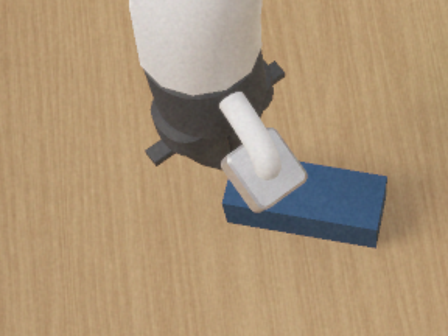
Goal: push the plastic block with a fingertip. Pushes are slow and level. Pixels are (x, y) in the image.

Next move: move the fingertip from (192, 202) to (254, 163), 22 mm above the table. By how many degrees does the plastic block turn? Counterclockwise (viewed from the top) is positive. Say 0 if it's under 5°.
-24
